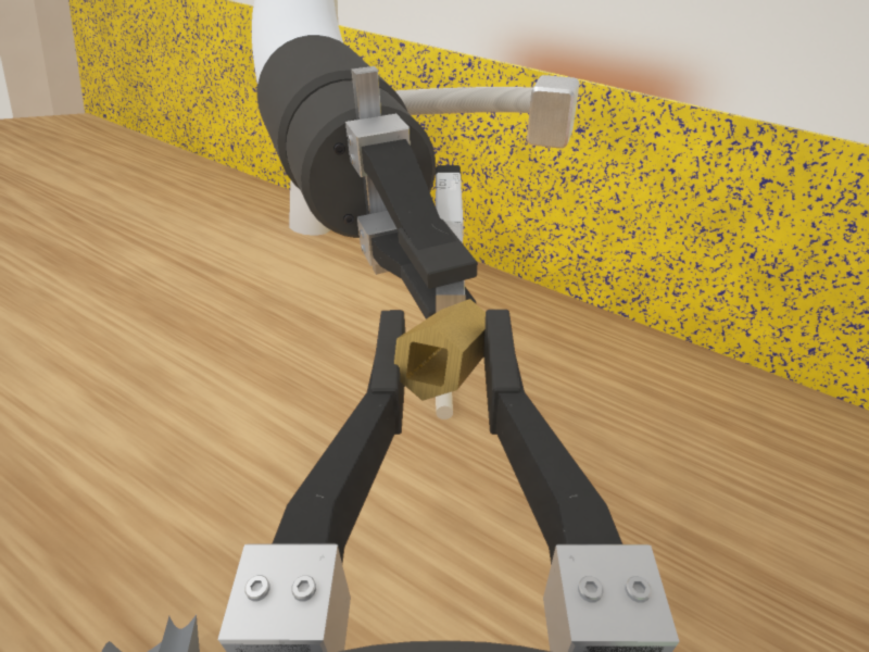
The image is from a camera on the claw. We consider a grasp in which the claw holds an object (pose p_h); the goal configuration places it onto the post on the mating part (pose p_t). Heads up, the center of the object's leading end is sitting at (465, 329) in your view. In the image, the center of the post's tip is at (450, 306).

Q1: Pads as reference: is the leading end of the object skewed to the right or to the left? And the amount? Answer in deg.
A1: Right, 16 degrees
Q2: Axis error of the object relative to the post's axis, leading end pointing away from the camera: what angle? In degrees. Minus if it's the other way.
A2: 29
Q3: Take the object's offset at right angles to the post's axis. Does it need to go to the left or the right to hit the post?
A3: left
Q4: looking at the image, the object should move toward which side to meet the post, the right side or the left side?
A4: the left side
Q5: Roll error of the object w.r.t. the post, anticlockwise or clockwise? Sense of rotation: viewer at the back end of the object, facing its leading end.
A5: Clockwise
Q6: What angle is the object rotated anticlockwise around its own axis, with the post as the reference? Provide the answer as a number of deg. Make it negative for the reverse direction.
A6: -4
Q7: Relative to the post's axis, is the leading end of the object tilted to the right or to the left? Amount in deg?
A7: Right, 15 degrees
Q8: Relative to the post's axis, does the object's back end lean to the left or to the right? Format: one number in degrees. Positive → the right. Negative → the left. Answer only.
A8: -15
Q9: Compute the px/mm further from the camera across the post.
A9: 2.4
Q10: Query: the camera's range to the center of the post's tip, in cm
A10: 18.4 cm
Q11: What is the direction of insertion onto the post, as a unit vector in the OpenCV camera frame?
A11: [0.01, -0.65, 0.76]
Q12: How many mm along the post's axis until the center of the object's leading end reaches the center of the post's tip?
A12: 11.6 mm
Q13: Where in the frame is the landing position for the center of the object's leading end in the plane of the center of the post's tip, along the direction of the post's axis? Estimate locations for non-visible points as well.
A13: (464, 305)
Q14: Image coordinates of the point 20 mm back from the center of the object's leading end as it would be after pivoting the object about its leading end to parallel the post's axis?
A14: (467, 375)
